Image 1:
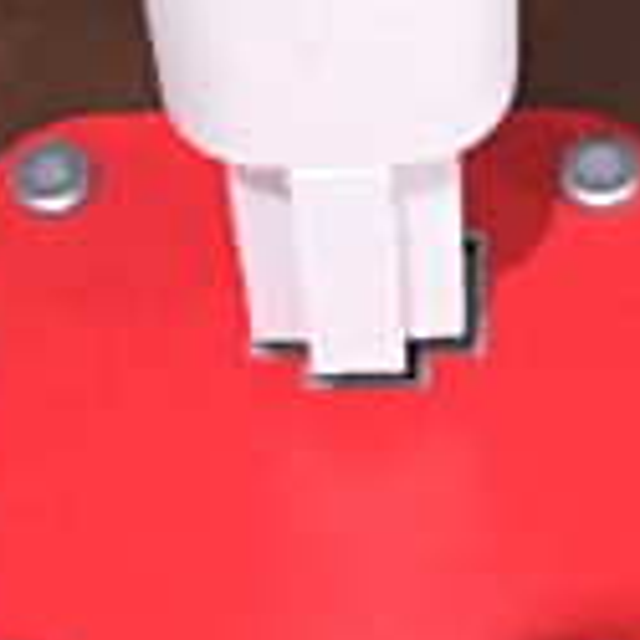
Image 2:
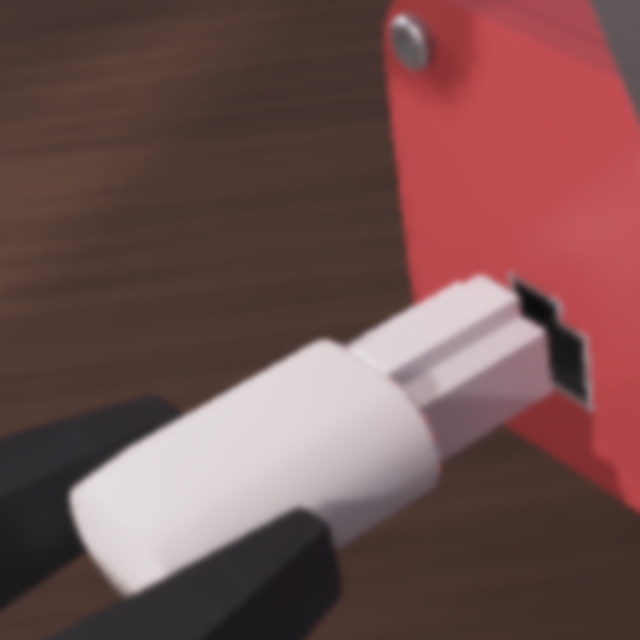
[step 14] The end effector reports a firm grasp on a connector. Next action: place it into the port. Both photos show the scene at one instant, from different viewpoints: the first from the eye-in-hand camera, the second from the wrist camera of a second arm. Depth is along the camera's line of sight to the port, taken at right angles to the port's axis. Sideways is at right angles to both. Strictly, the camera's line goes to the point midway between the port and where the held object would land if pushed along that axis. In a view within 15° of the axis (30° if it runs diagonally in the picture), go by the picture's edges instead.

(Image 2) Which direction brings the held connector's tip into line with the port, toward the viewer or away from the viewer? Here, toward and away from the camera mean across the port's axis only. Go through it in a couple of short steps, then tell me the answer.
Image 2: tip at (506, 335), port at (539, 343)
Image 1: tip at (359, 292), port at (368, 294)
Let g be the gap along the axis, d the offset away from image 2's camera, and s the offset downward in image 2
s ≈ -2.2 mm
In image 2 it looks 2.2 mm out along the axis: 0.86 g + 0.51 d = 2.2
In image 1 it looks -0.5 mm across the axis (right is positive): 0.79 d - 0.62 s = -0.5
Solving: g = 4.0 mm, d = -2.4 mm
Final answer: Away
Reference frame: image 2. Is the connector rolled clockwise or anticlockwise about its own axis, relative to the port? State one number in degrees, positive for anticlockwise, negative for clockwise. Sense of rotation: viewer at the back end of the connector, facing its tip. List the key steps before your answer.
Across its tip, its midline runs from (501, 295) to (511, 374)
Matched to the port, that would run from (502, 295) to (510, 374)
So it's rolled about 1° anticlockwise
Final answer: 1
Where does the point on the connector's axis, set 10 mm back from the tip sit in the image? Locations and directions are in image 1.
(346, 157)
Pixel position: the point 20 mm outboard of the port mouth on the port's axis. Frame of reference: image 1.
(342, 12)
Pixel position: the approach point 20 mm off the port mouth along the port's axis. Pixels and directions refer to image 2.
(371, 446)
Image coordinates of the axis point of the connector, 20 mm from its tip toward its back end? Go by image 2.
(332, 440)
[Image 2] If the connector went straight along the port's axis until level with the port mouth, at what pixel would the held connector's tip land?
(538, 316)
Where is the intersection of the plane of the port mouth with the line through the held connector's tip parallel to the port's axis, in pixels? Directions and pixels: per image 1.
(364, 340)
